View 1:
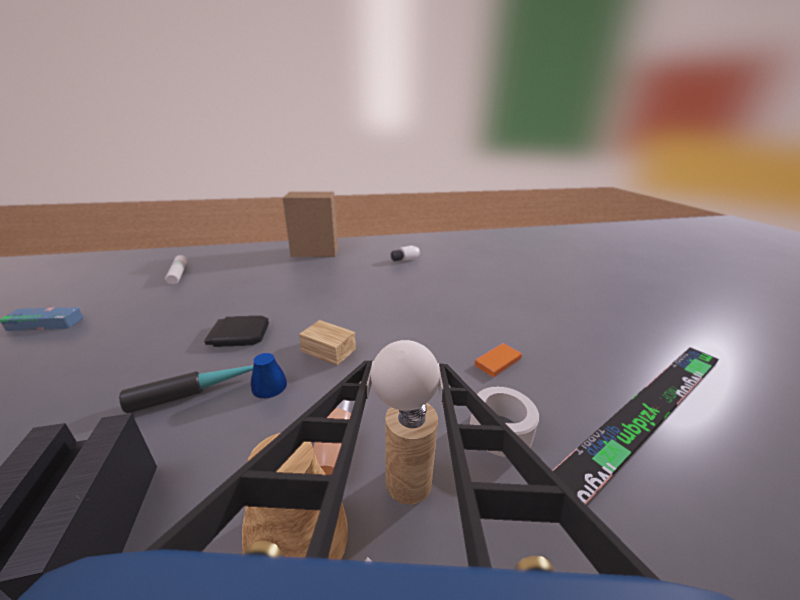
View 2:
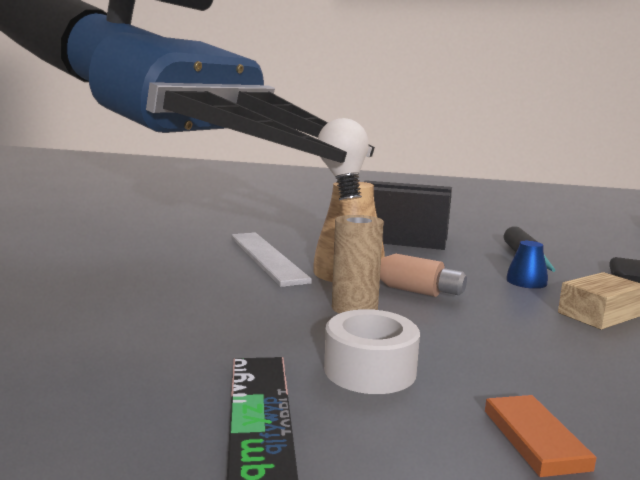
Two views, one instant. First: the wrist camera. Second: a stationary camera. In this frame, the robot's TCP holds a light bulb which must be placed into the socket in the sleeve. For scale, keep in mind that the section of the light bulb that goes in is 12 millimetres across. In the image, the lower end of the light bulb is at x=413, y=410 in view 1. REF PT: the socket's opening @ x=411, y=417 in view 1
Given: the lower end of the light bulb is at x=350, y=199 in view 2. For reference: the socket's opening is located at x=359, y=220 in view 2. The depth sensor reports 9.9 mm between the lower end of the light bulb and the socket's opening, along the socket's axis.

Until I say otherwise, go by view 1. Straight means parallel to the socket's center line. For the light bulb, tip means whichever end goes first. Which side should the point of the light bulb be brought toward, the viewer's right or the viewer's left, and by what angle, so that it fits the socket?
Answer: The viewer's left, 8°

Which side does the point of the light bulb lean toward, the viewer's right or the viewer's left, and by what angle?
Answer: The viewer's right, 8°

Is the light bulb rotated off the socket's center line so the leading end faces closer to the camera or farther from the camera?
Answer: Farther

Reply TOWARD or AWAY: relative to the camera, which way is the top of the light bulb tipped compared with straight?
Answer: TOWARD

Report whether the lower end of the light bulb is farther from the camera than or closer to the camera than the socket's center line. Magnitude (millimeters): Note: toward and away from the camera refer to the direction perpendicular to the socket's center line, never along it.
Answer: 5.2 mm closer

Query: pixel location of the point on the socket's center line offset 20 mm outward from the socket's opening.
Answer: x=413, y=383

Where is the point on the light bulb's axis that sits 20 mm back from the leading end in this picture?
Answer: x=407, y=384

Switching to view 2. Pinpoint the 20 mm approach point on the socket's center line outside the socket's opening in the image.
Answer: x=361, y=179

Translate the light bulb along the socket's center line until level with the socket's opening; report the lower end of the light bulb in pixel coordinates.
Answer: x=349, y=218

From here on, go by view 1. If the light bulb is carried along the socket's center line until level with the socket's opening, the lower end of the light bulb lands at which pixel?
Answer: x=412, y=426
